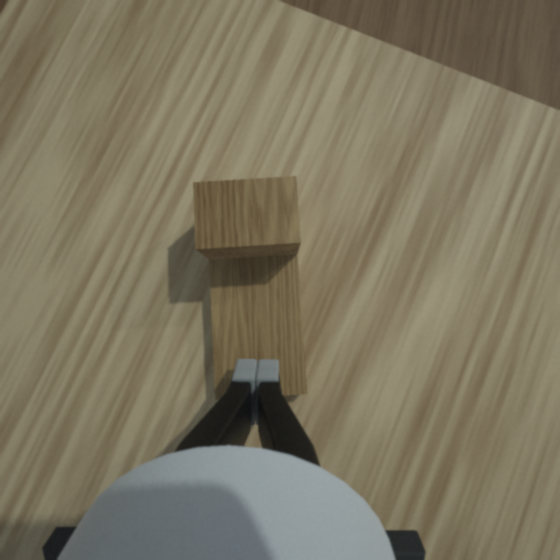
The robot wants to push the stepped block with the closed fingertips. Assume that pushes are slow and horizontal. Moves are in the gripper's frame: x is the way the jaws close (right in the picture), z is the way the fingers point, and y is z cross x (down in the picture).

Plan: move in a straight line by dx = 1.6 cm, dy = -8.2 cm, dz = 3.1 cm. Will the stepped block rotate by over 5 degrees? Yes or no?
Yes

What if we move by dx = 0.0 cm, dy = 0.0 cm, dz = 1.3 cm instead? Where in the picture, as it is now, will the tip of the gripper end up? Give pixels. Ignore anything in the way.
(259, 368)
